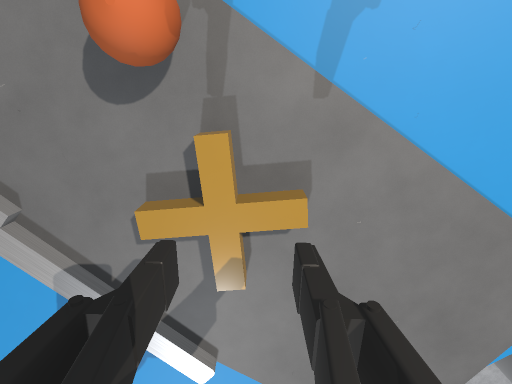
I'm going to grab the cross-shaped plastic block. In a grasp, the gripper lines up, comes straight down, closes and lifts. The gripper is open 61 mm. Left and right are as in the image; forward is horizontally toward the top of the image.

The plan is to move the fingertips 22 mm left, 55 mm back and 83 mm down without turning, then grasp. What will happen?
It's held firmly, and lifts cleanly.
